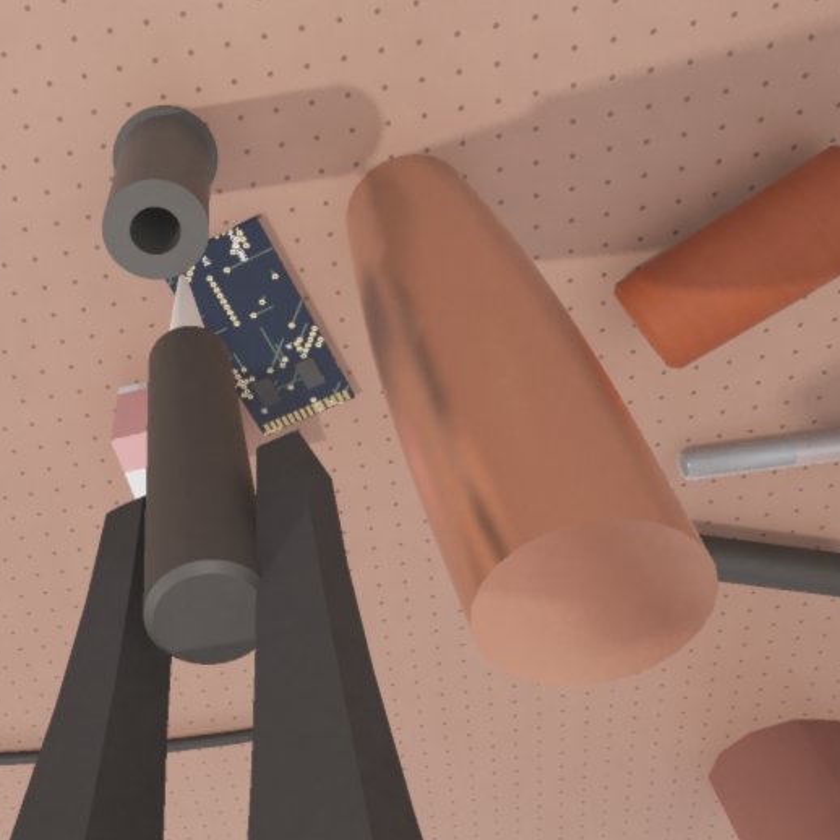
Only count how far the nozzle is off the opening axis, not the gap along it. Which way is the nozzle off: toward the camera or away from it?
Away from the camera, 9.9 mm.

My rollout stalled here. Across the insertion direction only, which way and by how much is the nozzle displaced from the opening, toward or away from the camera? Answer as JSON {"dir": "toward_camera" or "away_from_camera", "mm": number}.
{"dir": "away_from_camera", "mm": 9.9}

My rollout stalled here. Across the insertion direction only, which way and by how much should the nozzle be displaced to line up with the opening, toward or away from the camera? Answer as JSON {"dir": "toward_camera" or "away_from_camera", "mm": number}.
{"dir": "toward_camera", "mm": 9.9}

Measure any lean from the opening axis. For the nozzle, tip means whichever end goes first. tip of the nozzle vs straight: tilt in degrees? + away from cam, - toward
+7.6°

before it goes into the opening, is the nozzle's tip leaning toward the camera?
no

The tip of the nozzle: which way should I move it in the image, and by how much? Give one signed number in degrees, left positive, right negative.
-2.5°

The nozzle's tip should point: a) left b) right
b

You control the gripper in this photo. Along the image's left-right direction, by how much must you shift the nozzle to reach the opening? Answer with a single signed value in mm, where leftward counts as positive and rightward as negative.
+6.9 mm

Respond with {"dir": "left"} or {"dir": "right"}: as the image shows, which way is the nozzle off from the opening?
{"dir": "right"}
